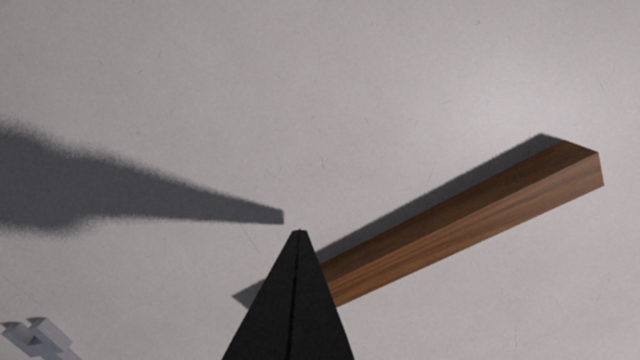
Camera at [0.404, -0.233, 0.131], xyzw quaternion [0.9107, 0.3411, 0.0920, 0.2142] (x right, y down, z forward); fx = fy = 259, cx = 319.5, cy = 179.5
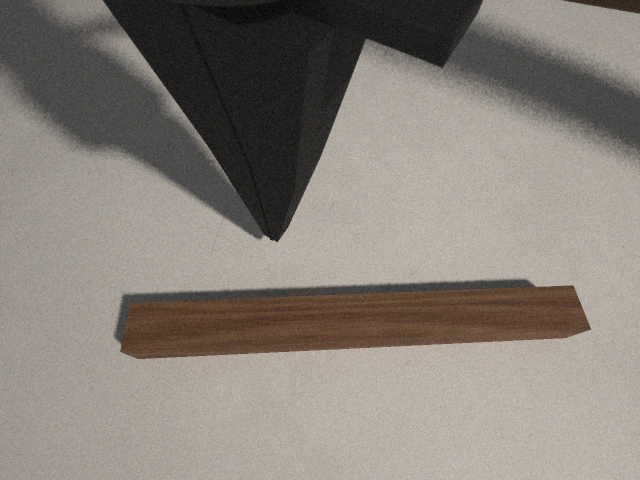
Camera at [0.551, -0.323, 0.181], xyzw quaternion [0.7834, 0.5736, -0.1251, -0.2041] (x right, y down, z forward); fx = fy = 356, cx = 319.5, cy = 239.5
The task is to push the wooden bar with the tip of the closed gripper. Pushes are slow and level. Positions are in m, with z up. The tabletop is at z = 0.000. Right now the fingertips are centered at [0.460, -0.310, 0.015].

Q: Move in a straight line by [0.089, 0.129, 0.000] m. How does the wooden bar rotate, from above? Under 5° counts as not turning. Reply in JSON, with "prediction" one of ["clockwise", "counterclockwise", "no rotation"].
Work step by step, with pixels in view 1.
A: The push goes from [300, 235] to [596, 172].
In view 1, it goes mostly right.
The center of mass is at [398, 251]. Projected to the push's height, it's at [400, 257].
The push's line passes above the center of mass.
Pushing right, above the center of mass, turns it clockwise.
Answer: {"prediction": "clockwise"}
